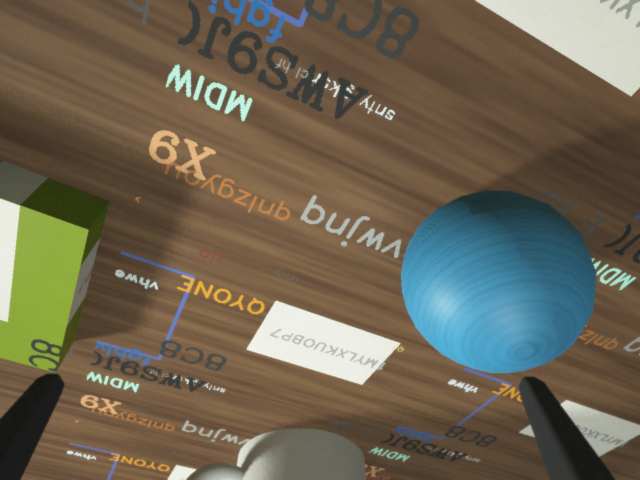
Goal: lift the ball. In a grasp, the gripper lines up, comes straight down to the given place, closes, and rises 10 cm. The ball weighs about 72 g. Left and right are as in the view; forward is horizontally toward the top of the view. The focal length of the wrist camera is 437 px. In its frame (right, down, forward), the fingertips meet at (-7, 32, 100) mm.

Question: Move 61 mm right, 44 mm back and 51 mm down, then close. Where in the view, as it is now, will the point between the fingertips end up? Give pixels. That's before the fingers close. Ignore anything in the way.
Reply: (462, 336)

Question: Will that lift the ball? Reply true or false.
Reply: false

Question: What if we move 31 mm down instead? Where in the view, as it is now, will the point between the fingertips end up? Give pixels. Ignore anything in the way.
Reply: (297, 285)

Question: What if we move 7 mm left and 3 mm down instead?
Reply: (260, 371)

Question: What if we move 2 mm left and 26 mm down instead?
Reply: (288, 298)

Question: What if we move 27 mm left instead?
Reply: (171, 380)
